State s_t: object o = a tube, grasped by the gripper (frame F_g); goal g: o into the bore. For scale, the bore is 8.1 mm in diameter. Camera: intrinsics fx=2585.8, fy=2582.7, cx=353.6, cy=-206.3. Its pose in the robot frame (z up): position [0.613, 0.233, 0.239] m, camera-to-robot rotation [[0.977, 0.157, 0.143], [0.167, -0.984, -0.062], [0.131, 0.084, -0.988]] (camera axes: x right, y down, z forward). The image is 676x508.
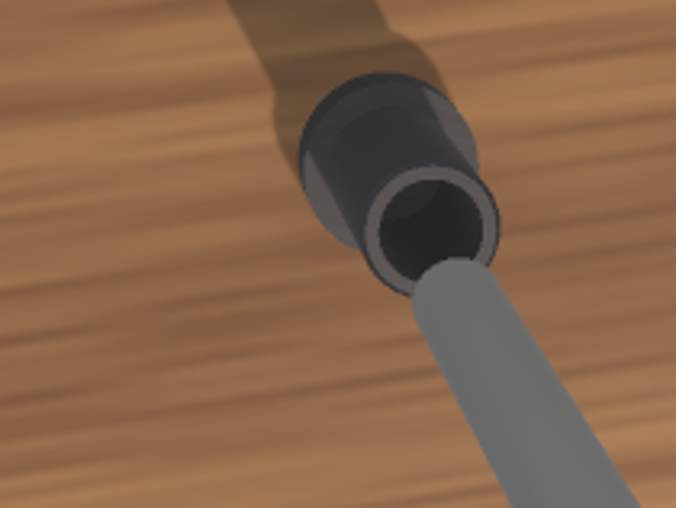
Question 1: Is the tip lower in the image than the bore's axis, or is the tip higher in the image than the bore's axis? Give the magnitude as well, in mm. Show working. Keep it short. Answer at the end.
Tip at [456, 302], bore at [431, 231]
Gap along the axis ≈ 21.0 mm
Pushed straight in, it lands at [410, 225]
Its miss has a component of 6.5 px up in the image
Scale that way ≈ 12.81 px/mm
Offset = 6.5 / 12.81 = 0.5 mm
Final answer: Higher, 0.5 mm
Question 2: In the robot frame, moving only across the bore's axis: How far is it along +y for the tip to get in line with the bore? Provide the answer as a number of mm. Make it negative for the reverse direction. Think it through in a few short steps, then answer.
Move right ≈ 1.6 mm, along [0.99, 0.17, 0.00]
Move down in the image ≈ 0.5 mm, along [0.17, -0.99, 0.00]
y: 1.6 × 0.17 + 0.5 × -0.99 = -0.2 mm
Final answer: -0.2
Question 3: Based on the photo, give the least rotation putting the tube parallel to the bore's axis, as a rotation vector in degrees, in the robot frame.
[-3, -2, 0]
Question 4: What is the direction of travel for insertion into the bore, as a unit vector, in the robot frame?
[0.00, 0.00, -1.00]
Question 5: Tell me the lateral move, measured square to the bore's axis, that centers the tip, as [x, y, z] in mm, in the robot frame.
[1.7, -0.2, 0.0]
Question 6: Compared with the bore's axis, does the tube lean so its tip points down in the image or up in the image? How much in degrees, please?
Up, 4°
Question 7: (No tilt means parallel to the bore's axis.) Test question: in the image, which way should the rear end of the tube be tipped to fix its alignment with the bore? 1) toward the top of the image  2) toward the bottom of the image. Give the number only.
1
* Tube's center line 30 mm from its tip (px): [558, 479]
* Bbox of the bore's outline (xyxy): [378, 179, 483, 283]
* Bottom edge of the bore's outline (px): [431, 283]
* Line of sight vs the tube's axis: 23°
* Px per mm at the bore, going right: 12.9
